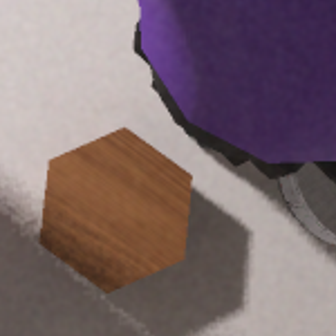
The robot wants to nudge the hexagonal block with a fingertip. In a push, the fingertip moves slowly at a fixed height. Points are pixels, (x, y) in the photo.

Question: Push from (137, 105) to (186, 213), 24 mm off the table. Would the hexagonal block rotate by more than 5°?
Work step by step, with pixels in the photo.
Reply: In the photo, it goes mostly down.
The center of mass is at (115, 210).
The push's line passes right of the center of mass.
Pushing down, right of the center of mass, turns it clockwise.
Answer: Yes.
